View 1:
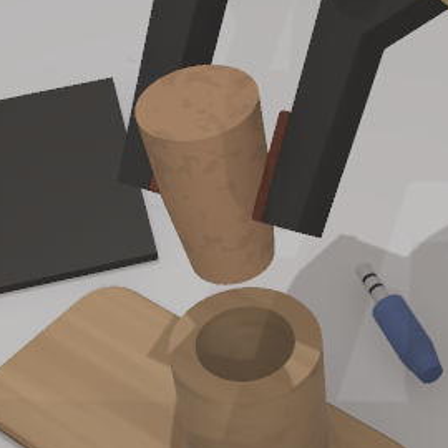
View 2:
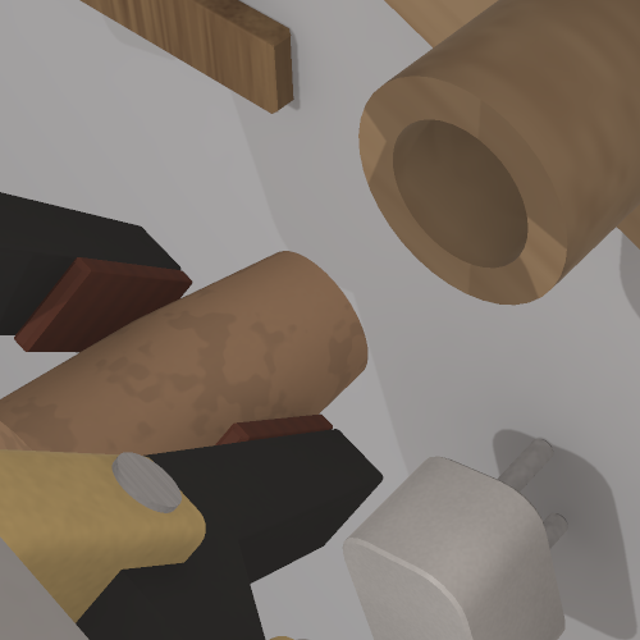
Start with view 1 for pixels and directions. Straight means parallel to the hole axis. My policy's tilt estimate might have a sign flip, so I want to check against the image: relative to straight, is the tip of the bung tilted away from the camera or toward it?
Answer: The tip is tilted toward the camera.

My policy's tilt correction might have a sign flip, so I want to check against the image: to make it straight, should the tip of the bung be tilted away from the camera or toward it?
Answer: The tip should be tilted away from the camera.

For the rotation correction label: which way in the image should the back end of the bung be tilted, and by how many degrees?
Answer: Right, 4°

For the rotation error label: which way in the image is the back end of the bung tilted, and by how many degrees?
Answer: Left, 4°

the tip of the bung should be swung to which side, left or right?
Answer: left
